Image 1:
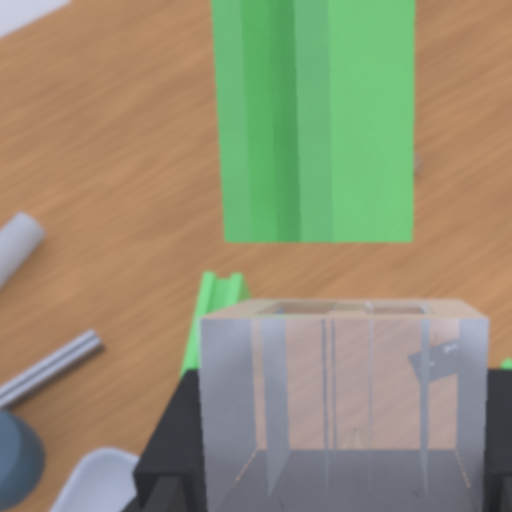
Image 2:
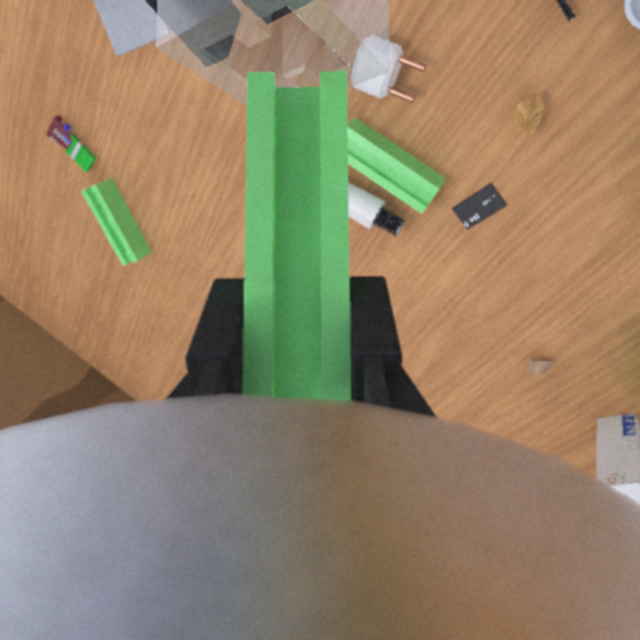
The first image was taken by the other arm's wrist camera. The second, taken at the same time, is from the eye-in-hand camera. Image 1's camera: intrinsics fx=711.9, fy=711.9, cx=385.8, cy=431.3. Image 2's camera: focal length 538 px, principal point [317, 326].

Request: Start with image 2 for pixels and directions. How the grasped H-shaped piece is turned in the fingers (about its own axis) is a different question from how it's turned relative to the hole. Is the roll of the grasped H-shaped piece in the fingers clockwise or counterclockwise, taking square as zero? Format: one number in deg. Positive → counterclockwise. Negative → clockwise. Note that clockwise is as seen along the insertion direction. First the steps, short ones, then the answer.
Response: Across its tip, its midline runs from [254, 99] to [345, 98]
Square in the fingers, that would run from [254, 99] to [345, 98]
So it's rolled about 0°
Answer: 0

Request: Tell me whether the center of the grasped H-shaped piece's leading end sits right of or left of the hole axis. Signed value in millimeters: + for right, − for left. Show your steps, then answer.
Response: Tip at [299, 99], hole at [277, 60]
Gap along the axis ≈ 10.1 mm
Pushed straight in, it lands at [299, 58]
Its miss has a component of 21.9 px right
Scale that way ≈ 4.24 px/mm
Offset = 21.9 / 4.24 = 5.2 mm
Answer: 5.2

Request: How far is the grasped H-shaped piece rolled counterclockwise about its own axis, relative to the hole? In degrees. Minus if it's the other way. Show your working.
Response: Across its tip, its midline runs from [254, 99] to [345, 98]
Matched to the hole, that would run from [264, 112] to [338, 83]
So it's rolled about 34° clockwise
Answer: -34

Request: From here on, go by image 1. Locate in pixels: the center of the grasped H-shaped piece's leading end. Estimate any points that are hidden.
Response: [321, 242]

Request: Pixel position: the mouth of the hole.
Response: [349, 307]

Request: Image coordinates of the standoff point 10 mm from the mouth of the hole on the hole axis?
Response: [348, 242]

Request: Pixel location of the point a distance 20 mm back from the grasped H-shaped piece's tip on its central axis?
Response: [317, 107]

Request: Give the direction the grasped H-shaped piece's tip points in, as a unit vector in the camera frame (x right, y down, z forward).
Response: [0.00, 0.97, 0.26]

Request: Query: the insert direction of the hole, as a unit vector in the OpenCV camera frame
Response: [0.00, 0.97, 0.25]

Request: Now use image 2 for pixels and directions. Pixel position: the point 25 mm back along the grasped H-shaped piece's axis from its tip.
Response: [299, 201]

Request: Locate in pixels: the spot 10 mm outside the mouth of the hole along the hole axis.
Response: [277, 100]

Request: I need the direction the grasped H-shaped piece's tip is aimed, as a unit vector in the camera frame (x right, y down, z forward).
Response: [0.00, -0.99, 0.13]

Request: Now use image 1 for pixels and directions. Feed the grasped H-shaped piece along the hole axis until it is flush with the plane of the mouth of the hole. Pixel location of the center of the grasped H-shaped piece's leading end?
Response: [322, 305]

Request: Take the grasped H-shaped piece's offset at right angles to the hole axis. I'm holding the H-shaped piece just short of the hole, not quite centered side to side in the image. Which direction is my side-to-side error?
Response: Leftward.

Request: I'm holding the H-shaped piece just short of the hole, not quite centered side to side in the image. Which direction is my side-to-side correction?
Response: Rightward.
